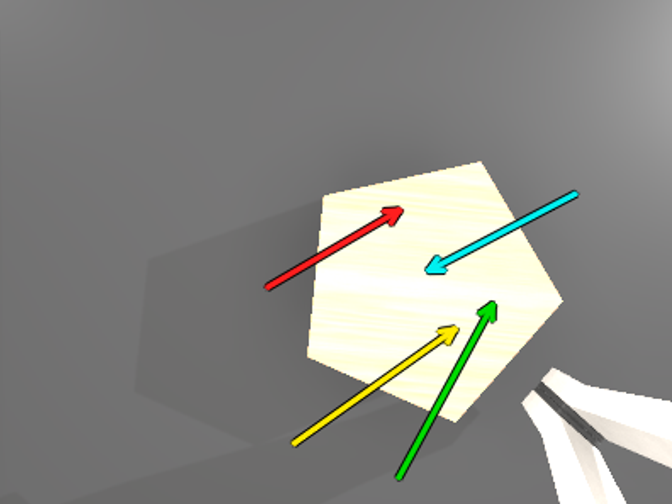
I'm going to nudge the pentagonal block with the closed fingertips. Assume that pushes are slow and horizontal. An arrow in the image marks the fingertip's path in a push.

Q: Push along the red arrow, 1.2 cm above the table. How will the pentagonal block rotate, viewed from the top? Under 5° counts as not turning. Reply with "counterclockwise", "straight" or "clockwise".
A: clockwise
